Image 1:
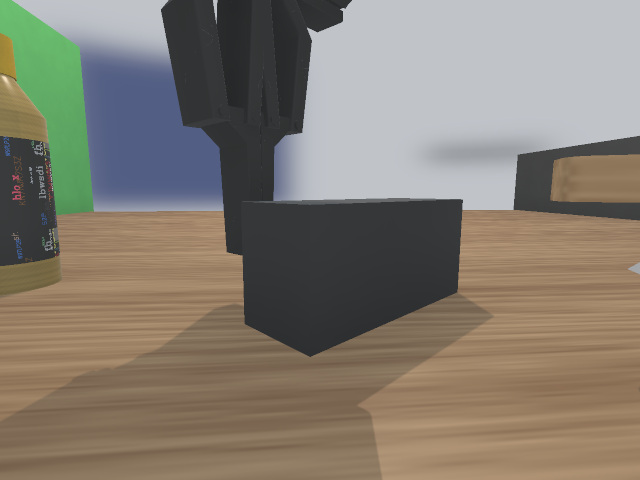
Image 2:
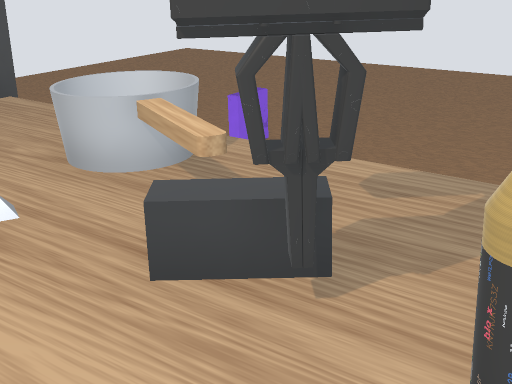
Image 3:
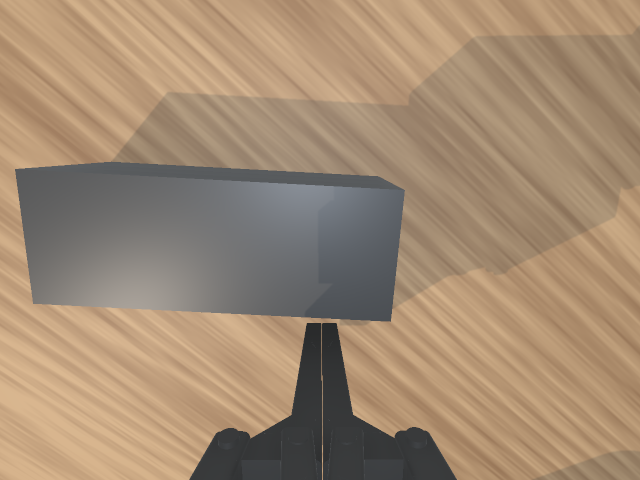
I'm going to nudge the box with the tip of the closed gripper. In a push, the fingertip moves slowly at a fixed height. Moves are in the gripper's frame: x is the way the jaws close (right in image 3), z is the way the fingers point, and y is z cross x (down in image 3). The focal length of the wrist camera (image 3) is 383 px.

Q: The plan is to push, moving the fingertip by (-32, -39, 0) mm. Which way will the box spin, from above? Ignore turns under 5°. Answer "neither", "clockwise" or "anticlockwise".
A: neither
